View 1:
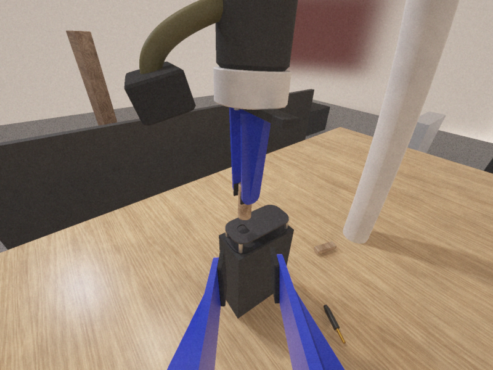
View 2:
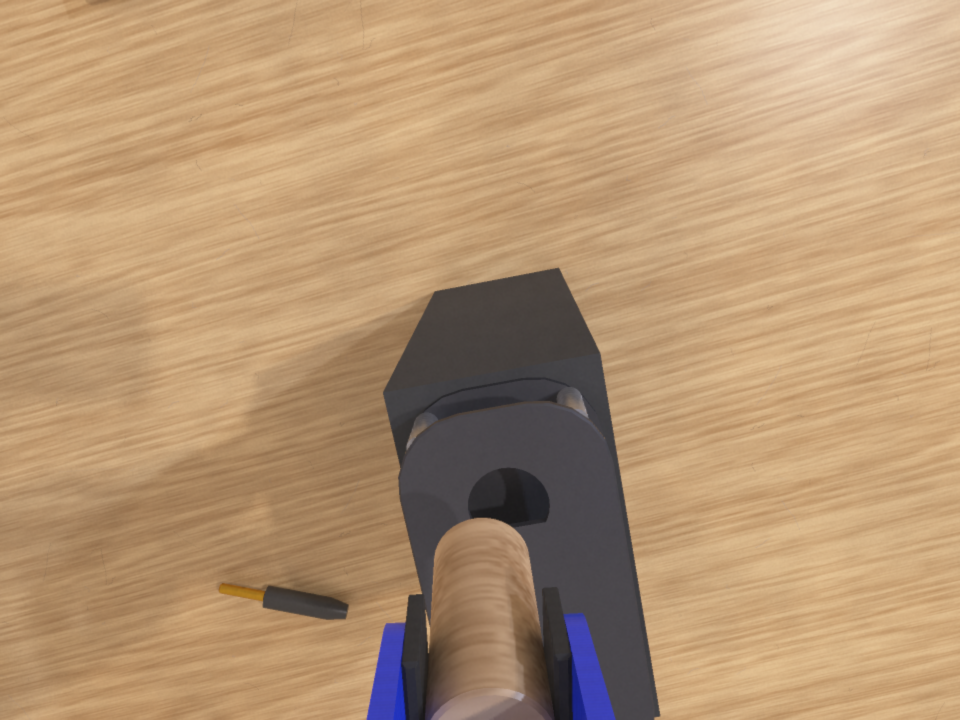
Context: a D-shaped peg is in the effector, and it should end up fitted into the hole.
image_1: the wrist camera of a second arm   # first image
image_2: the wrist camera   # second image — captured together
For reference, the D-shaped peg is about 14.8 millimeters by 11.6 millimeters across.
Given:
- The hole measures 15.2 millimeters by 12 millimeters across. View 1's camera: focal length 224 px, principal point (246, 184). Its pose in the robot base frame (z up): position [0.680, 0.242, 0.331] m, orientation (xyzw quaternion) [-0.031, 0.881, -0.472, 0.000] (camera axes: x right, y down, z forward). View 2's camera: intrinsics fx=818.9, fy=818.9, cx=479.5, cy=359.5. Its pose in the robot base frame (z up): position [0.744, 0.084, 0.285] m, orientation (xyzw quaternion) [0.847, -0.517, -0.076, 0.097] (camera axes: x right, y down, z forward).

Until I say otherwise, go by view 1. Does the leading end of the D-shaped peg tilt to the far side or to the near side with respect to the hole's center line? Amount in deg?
Near side, 3.8°
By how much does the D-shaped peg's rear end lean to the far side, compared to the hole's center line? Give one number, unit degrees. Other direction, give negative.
3.8
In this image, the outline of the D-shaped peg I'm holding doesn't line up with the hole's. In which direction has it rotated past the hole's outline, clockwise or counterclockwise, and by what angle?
Counterclockwise, 4.8°.
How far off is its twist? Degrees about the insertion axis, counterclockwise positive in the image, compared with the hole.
+4.8
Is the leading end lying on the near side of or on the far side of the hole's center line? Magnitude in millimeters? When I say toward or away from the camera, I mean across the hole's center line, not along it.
Near side, 4.6 mm
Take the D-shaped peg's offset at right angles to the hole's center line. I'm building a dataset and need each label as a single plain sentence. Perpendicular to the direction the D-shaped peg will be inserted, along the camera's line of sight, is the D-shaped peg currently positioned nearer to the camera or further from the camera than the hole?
It is positioned nearer to the camera.
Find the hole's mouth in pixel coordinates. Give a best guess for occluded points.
(243, 228)
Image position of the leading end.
(244, 216)
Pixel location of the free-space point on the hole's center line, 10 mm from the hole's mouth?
(243, 222)
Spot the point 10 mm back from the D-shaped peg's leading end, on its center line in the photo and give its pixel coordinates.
(244, 208)
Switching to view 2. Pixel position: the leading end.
(481, 559)
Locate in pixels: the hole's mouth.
(508, 506)
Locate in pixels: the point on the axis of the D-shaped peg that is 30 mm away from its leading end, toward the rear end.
(487, 687)
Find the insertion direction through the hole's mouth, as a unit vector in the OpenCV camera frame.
[0.03, -0.24, 0.97]
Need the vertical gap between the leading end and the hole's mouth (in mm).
23.6 mm
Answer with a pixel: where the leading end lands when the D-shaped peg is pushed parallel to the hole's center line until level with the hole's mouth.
(485, 497)
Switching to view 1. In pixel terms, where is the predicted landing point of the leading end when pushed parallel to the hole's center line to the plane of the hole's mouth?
(243, 231)
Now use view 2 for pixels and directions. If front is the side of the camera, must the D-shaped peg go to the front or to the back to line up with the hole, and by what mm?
To the back, 1.5 mm.
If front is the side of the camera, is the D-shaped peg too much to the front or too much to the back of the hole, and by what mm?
Too much to the front, 1.5 mm.
